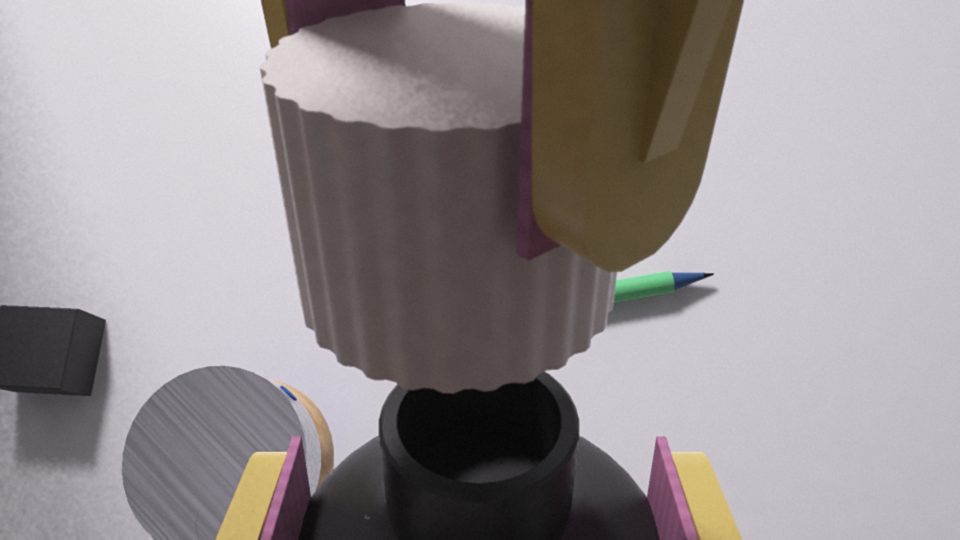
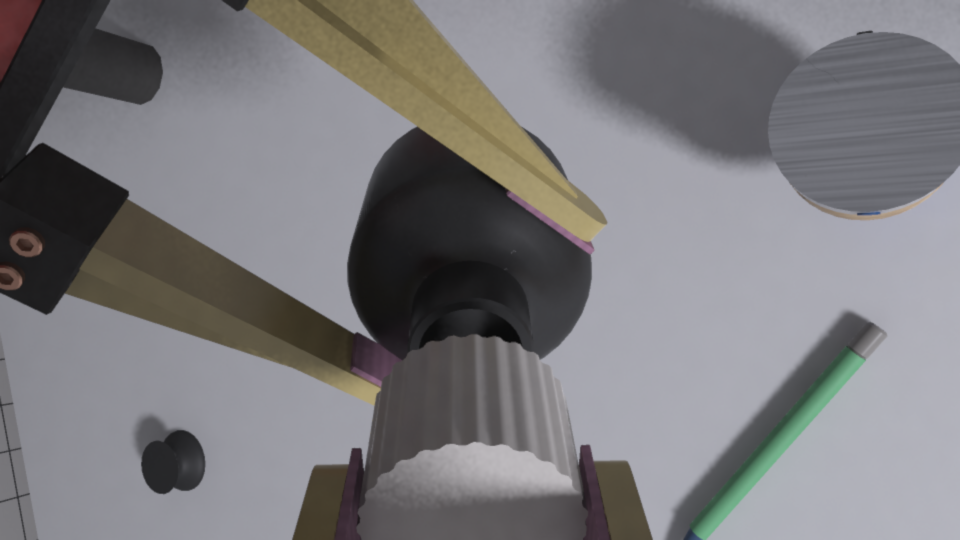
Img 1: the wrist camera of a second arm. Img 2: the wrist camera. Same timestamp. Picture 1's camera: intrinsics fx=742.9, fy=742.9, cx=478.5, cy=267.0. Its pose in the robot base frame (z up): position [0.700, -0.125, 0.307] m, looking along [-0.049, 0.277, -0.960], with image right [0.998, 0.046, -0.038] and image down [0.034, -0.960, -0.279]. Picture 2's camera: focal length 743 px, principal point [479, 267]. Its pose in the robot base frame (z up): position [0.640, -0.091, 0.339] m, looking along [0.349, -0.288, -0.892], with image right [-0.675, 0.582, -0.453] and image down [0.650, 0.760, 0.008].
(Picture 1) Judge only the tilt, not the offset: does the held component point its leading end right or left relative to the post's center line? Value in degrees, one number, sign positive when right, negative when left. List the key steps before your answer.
Leading end at [457, 284]
20 mm back along its center line: [453, 77]
If it were straight, that would be at [453, 78]
The difference has a component of 0.8 px left
At about 12.76 px/mm, that's 0.8 / 12.76 = 0.1 mm
Its back end leans asin(0.1 / 20) = 0° that way
=> 0
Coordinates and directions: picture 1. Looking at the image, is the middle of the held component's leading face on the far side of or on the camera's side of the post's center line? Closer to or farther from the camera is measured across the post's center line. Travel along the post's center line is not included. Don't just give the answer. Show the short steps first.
Picture 1: leading end at [457, 284], post at [479, 416]
Picture 2: leading end at [470, 414], post at [470, 353]
Let g be the gap along the axis, d the offset away from picture 1's camera, and s the offset to the right in picture 1
s ≈ -2.0 mm
In picture 1 it looks 12.1 mm out along the axis: 0.69 g + 0.72 d + 0.01 s = 12.1
In picture 2 it looks -0.1 mm across the axis (right is positive): 0.78 d - 0.62 s = -0.1
Solving: g = 19.4 mm, d = -1.7 mm
=> camera's side
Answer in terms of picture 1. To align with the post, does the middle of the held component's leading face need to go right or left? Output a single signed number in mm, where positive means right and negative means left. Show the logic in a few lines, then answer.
Leading end at [457, 284], post at [479, 416]
Gap along the axis ≈ 19.2 mm
Pushed straight on, it lands at [460, 428]
Its miss has a component of 18.3 px left
Scale that way ≈ 9.14 px/mm
Offset = 18.3 / 9.14 = 2.0 mm
=> 2.0
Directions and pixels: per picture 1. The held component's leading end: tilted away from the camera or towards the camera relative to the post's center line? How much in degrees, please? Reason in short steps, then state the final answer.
Leading end at [457, 284]
20 mm back along its center line: [453, 77]
If it were straight, that would be at [453, 78]
The difference has a component of 0.3 px away from the camera
At about 4.58 px/mm, that's 0.3 / 4.58 = 0.1 mm
Its back end leans asin(0.1 / 20) = 0° that way
=> 0°
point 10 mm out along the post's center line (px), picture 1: [479, 347]
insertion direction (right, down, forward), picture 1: [0.00, 0.82, 0.57]
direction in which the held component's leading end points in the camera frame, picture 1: [0.00, 0.82, 0.57]
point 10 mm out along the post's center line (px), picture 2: [471, 389]
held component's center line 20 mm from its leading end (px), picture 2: [472, 517]
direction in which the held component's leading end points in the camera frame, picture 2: [-0.02, -0.49, 0.87]
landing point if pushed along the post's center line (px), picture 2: [470, 340]
